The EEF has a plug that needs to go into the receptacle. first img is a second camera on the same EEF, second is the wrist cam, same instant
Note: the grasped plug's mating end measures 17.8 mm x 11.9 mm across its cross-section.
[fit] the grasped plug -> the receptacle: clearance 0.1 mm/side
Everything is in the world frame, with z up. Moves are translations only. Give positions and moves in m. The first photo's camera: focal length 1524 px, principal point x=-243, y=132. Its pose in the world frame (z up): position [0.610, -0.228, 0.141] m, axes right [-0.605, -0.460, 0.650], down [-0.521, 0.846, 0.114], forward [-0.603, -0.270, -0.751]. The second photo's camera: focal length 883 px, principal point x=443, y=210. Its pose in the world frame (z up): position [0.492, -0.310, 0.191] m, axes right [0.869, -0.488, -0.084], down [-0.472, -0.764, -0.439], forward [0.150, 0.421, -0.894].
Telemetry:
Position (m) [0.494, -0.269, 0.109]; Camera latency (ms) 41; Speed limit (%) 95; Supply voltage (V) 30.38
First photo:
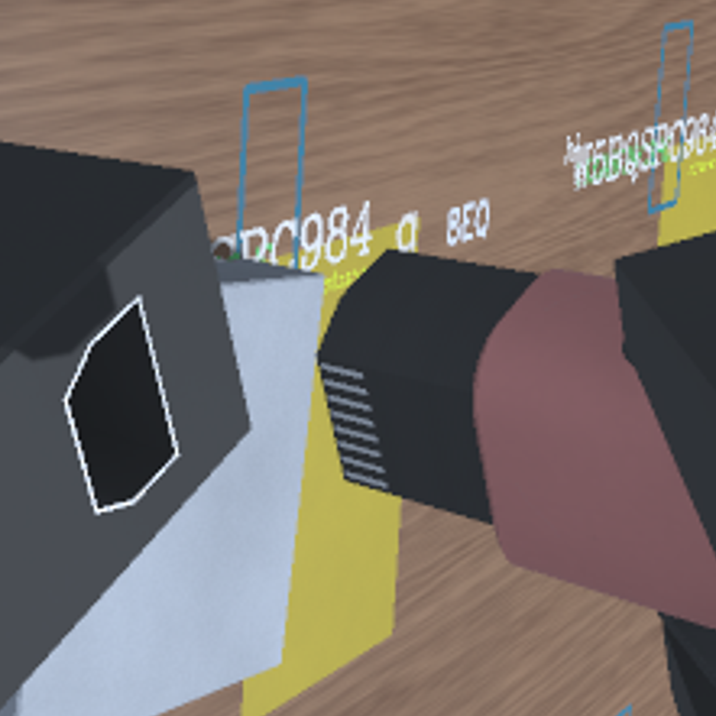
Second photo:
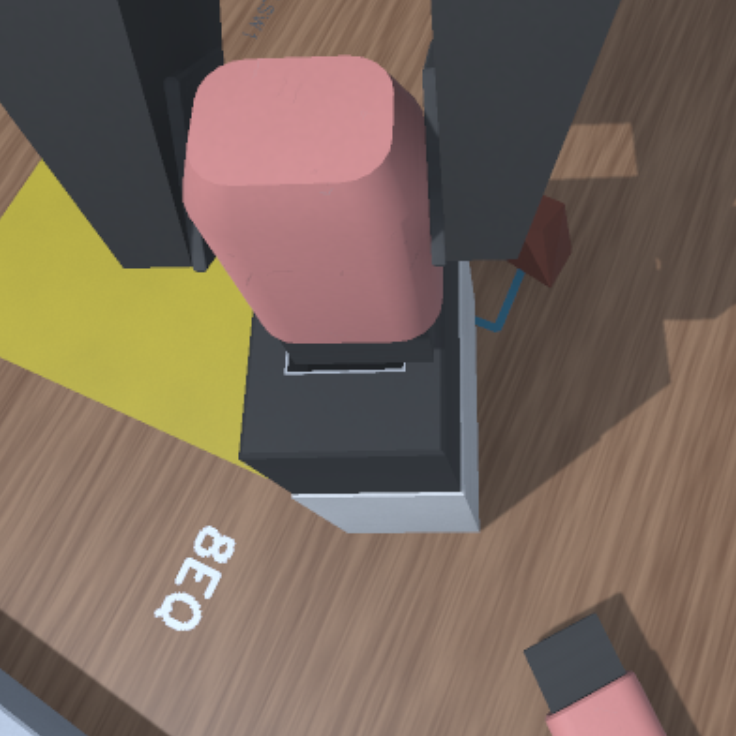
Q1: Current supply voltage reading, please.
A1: 30.38 V

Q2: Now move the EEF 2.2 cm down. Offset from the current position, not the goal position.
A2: [0.000, 0.000, -0.022]

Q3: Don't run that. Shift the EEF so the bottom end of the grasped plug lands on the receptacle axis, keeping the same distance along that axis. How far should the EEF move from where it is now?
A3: [-0.003, 0.008, 0.000]
